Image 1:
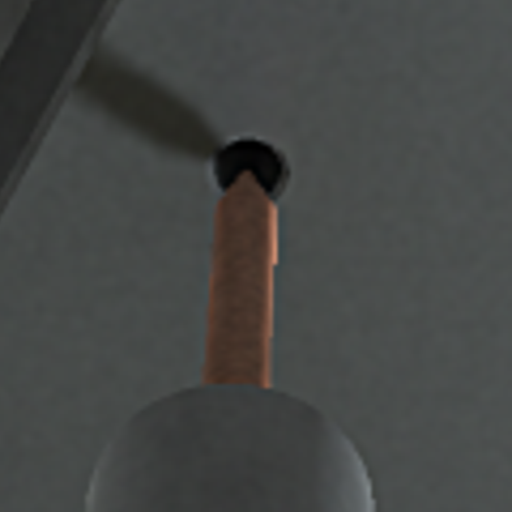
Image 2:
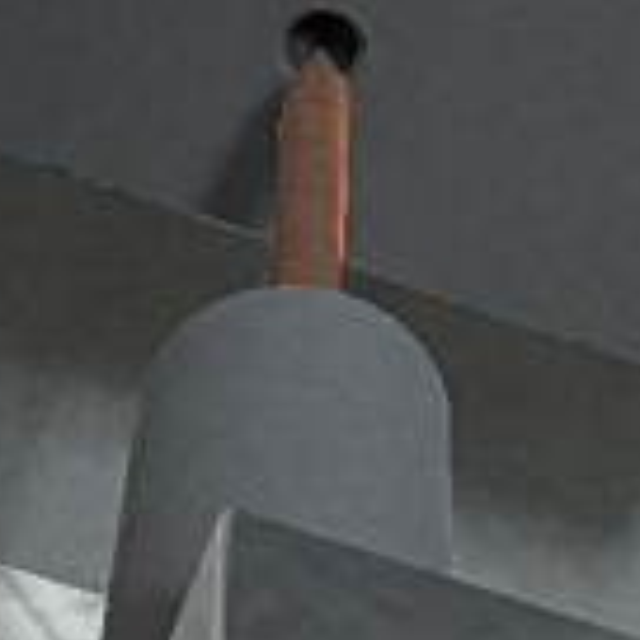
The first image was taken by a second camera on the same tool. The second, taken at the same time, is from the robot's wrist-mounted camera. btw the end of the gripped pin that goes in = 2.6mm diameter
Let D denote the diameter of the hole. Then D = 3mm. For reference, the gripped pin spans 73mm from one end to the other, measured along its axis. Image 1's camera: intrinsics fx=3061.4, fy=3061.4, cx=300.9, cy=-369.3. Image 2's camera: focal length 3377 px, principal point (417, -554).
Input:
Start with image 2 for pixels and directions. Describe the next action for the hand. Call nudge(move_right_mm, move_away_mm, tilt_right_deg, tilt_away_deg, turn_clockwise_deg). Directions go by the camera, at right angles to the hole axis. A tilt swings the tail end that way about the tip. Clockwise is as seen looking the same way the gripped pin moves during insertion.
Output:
nudge(0.0, 0.0, 0, 0, 0)
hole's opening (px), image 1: (247, 172)
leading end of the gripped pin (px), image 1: (246, 173)
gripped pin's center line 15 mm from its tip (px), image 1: (238, 349)
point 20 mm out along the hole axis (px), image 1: (235, 416)
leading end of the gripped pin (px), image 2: (320, 53)
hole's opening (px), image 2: (321, 50)
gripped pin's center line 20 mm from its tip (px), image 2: (300, 322)
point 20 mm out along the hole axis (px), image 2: (302, 319)
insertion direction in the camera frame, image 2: [0.01, -0.28, 0.96]
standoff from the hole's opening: 0 mm
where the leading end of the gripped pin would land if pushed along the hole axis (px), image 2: (320, 51)
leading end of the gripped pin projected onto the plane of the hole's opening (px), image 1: (247, 172)
